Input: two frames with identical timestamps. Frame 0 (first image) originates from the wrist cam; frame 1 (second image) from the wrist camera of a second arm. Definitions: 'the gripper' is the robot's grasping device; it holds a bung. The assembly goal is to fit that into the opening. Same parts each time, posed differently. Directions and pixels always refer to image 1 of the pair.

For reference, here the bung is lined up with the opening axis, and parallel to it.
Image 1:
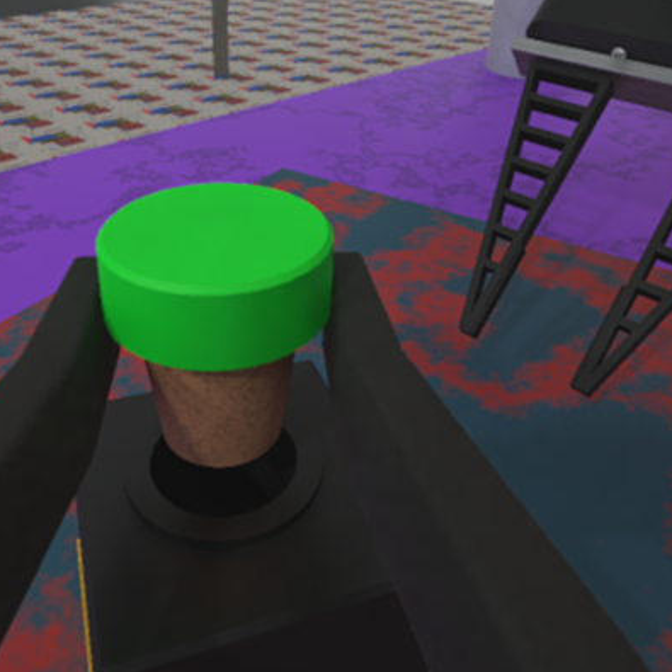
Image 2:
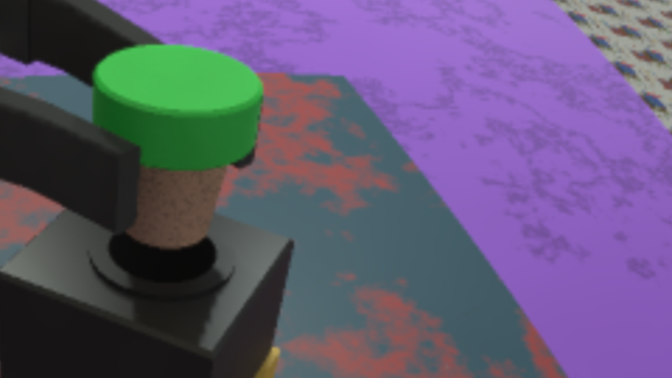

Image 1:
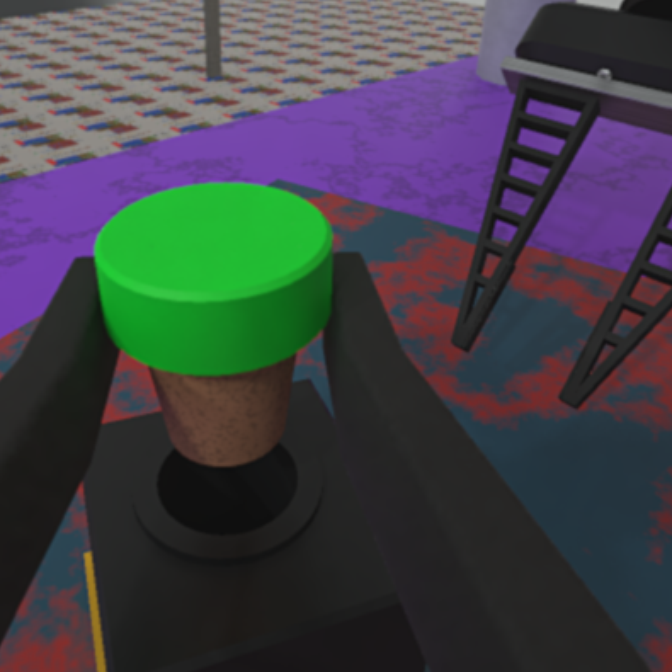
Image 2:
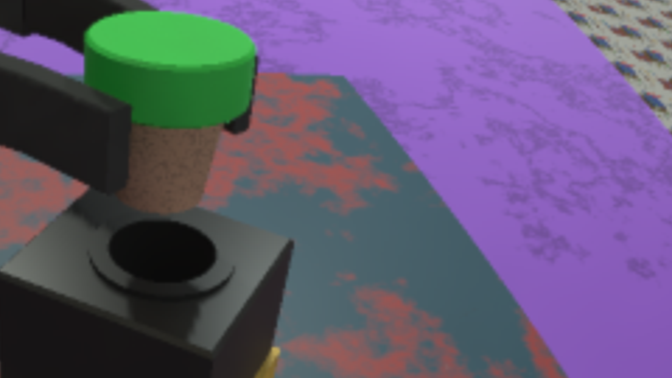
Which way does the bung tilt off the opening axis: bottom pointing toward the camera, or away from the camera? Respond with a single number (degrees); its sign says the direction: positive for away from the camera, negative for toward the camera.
1.4
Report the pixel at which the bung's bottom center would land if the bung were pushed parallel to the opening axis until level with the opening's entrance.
(229, 487)
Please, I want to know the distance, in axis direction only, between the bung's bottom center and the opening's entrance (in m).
0.0172 m

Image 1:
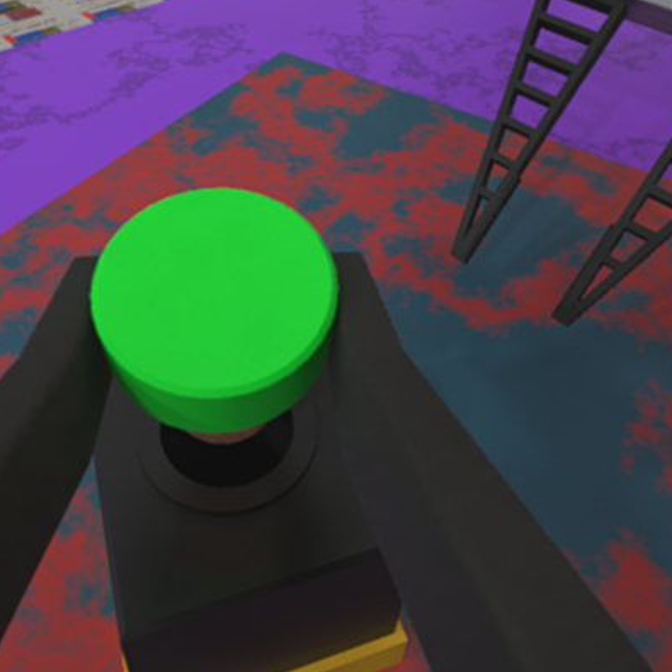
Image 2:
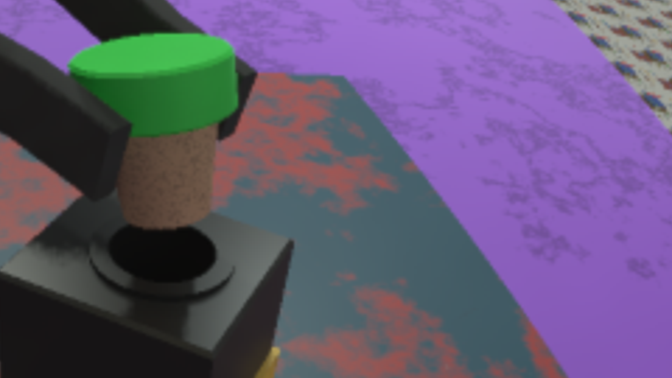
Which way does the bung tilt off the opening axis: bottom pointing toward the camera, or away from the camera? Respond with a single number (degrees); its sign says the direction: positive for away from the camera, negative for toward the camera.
13.1
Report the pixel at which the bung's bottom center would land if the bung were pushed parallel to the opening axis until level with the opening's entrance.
(226, 425)
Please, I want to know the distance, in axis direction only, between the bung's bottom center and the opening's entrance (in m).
0.0126 m
